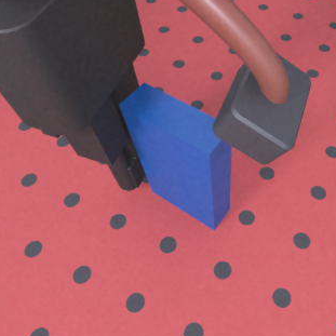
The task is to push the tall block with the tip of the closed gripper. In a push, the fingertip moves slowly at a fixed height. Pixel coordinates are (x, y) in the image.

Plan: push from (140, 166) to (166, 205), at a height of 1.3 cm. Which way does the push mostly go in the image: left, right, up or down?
down

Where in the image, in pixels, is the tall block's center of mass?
(183, 166)

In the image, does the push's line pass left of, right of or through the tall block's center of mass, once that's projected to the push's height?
Left of it

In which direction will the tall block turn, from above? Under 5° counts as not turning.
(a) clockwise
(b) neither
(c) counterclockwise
c
